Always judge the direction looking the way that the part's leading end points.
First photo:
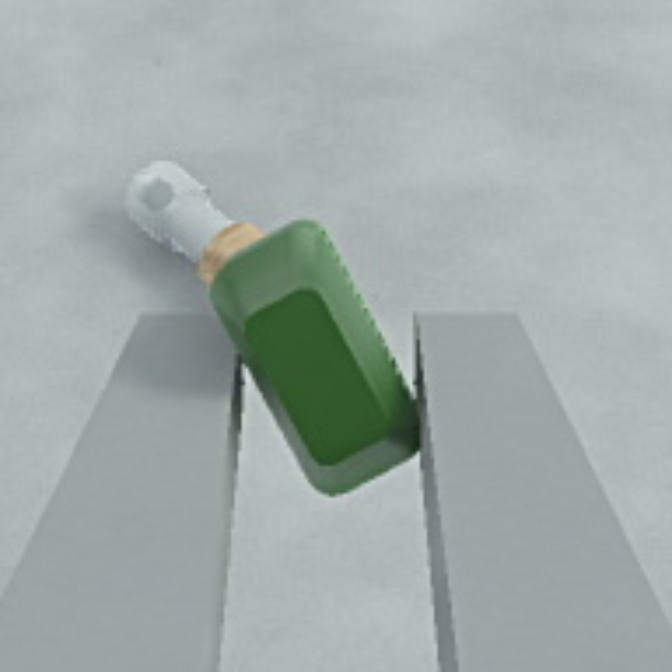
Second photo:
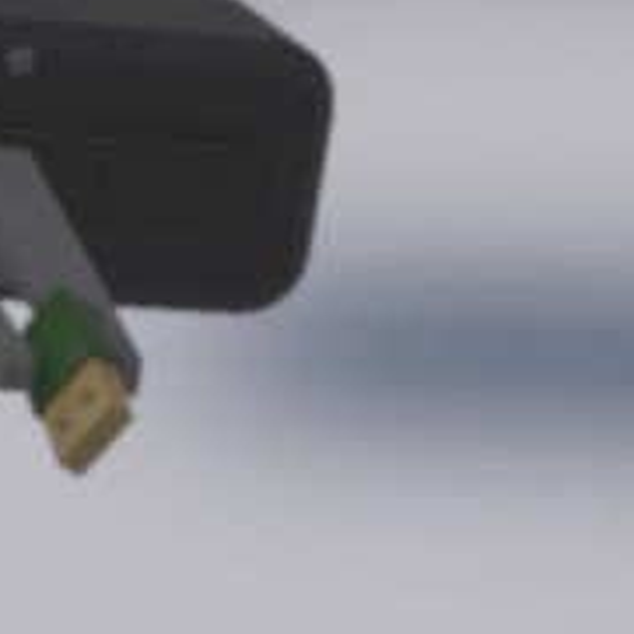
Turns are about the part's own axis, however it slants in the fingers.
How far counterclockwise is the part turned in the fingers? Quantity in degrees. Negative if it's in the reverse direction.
28
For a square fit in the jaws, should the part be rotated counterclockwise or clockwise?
Clockwise
